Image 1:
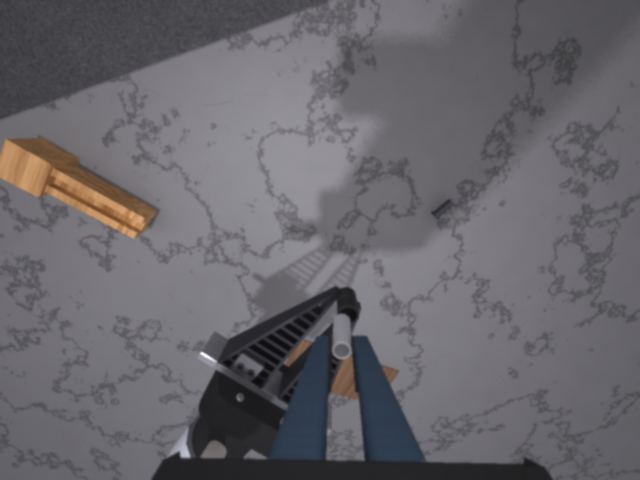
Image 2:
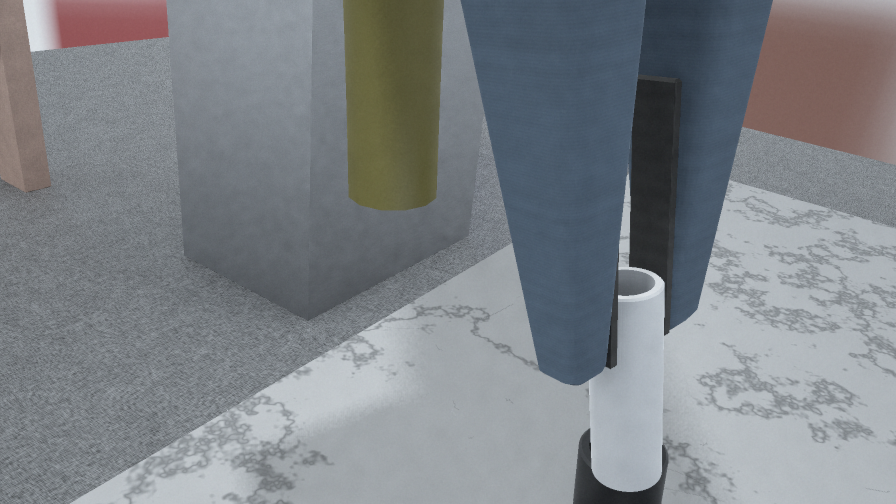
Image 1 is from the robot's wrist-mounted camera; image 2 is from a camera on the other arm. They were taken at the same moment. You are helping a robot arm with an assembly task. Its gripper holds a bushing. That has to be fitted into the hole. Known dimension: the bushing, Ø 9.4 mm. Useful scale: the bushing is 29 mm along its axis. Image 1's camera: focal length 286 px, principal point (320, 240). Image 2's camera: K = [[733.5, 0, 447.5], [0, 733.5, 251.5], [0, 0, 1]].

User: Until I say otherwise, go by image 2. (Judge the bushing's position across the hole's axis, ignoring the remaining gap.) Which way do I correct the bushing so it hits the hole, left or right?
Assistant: left

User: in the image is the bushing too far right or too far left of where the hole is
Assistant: too far right

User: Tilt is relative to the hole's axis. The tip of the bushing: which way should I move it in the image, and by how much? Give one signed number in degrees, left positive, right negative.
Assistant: 6°

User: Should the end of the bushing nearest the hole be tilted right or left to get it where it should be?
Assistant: left

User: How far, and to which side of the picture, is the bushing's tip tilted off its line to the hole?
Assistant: 6° to the right

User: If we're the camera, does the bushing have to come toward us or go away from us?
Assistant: away from us

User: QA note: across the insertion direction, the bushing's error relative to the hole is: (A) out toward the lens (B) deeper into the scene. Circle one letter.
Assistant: A

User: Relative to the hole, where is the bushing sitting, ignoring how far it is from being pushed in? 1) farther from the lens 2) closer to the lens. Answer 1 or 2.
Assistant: 2
